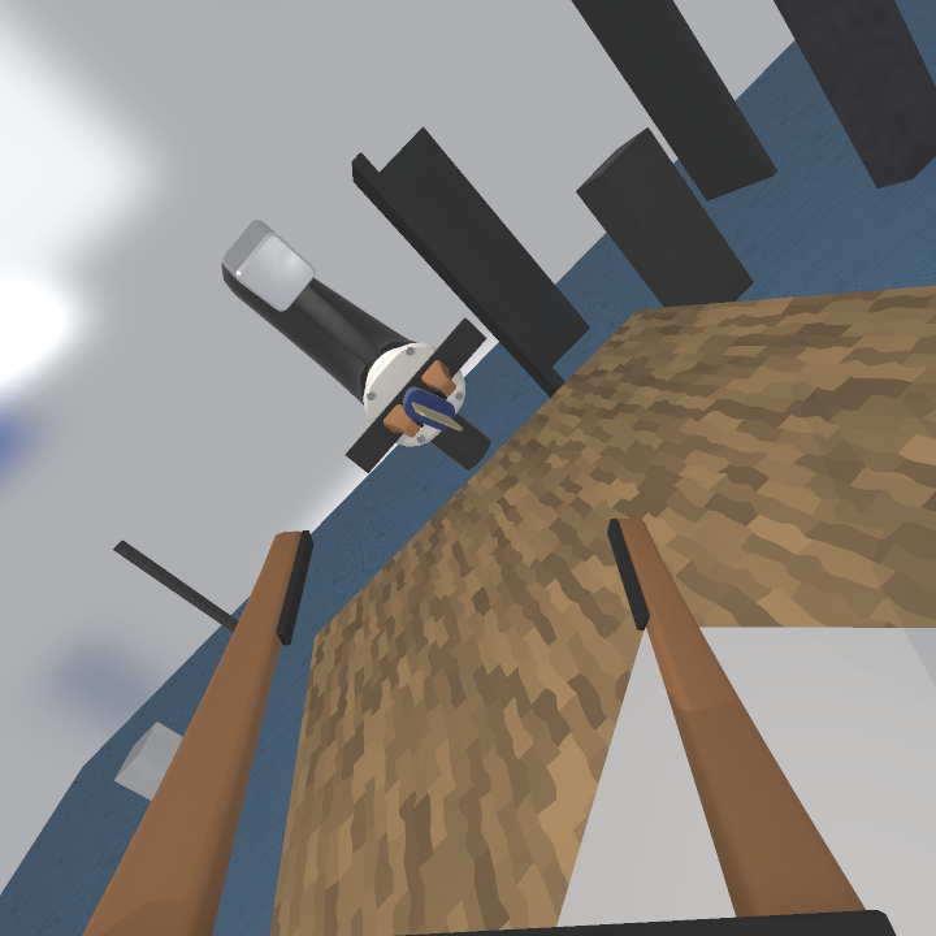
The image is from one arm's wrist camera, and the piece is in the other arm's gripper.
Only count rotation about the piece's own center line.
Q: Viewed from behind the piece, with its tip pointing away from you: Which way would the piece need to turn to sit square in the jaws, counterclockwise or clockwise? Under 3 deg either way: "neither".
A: counterclockwise

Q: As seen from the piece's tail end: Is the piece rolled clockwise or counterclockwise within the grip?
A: clockwise
